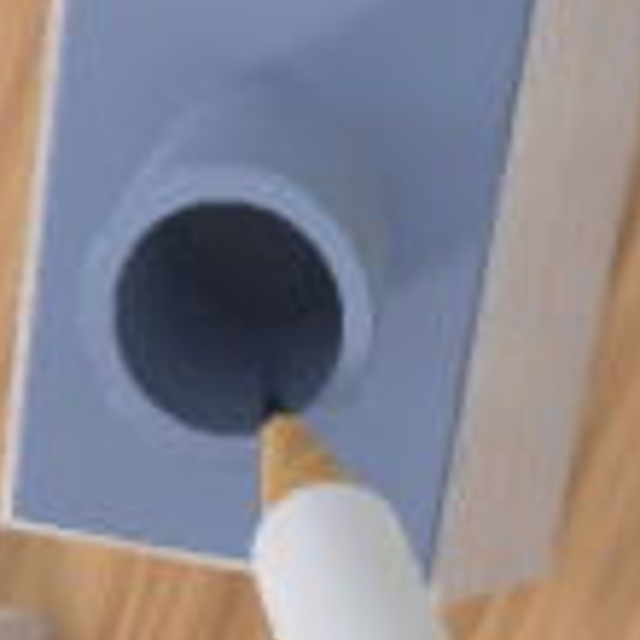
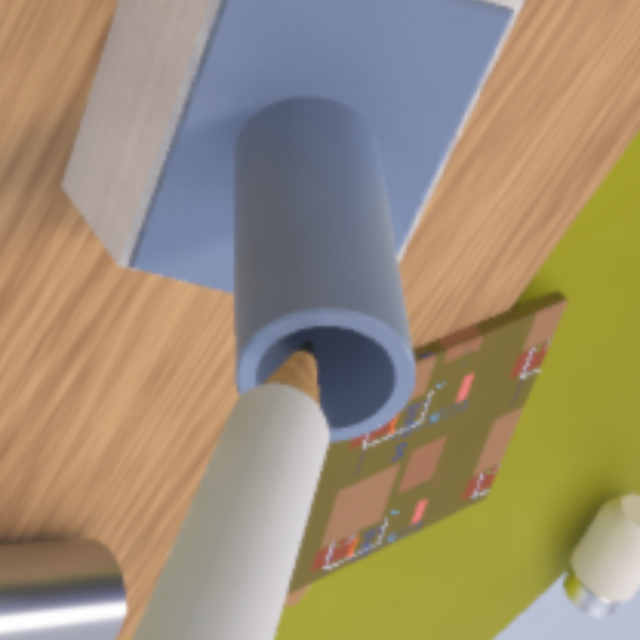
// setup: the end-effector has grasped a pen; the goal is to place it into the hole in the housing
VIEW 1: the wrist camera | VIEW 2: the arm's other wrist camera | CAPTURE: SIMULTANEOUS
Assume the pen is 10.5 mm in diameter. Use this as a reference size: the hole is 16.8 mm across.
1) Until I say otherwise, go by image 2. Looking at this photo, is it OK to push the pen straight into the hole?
No. Tilt the pen's tail end 10° to the right and 19° further from the camera, pivoting on its leading end. Shift the pen 5.9 mm further from the camera. Then slide it straight in.
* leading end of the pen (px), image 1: (269, 398)
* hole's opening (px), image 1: (228, 320)
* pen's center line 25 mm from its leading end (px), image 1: (339, 581)
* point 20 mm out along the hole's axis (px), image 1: (204, 382)
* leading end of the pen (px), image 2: (309, 344)
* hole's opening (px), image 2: (325, 379)
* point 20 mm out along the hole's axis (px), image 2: (336, 512)
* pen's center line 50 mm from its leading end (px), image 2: (220, 593)
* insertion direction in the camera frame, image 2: [0.05, -0.50, 0.87]
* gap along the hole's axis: 0.3 mm
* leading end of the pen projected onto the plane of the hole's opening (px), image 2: (308, 342)
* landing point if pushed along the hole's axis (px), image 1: (269, 397)
